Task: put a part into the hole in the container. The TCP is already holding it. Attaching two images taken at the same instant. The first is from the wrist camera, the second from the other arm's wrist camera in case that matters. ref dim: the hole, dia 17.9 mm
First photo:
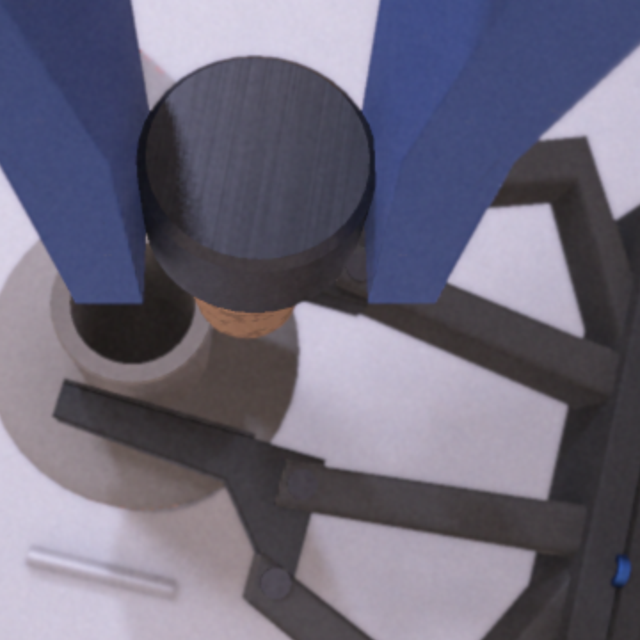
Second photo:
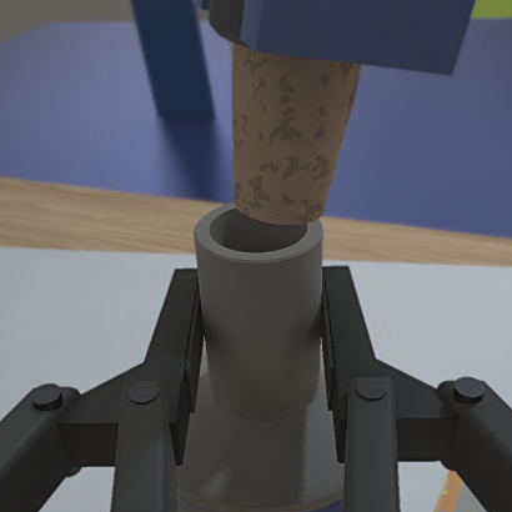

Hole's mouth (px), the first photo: (133, 302)
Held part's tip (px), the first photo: (246, 288)
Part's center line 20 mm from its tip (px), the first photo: (251, 227)
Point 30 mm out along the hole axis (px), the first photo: (120, 250)
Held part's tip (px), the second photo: (279, 205)
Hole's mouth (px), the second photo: (258, 227)
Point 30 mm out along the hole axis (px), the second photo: (251, 57)
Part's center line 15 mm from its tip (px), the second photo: (291, 106)
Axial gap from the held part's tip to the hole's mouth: 12.1 mm
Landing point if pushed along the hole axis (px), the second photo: (280, 271)
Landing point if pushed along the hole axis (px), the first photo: (241, 306)
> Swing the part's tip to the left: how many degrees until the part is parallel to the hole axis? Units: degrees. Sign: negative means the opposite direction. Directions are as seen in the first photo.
1.4
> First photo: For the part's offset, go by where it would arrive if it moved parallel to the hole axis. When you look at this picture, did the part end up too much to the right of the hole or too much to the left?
right
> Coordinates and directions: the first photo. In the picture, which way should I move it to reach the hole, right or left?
left
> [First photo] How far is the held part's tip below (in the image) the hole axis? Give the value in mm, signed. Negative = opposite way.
0.4
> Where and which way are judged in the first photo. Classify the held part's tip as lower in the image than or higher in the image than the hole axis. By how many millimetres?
0.4 mm lower
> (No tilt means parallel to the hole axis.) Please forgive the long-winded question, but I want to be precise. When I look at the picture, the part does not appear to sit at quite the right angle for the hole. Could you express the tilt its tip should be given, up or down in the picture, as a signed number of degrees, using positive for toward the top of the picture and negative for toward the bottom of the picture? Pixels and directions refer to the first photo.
+8.3°
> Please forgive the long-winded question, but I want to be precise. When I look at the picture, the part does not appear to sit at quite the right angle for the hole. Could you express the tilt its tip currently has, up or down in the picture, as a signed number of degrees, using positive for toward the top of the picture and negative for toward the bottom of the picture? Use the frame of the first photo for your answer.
-8.3°
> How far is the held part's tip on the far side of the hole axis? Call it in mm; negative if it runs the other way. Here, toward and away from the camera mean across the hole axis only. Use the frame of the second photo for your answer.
-15.2
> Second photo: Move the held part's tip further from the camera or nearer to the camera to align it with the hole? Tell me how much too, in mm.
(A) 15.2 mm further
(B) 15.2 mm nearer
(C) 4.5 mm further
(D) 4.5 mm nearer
A
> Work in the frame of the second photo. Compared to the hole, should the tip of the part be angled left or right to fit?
Right.
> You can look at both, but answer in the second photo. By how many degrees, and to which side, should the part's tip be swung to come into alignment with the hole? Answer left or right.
7.7 degrees, right
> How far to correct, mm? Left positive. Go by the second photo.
3.5 mm
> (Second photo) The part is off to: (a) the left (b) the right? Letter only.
b
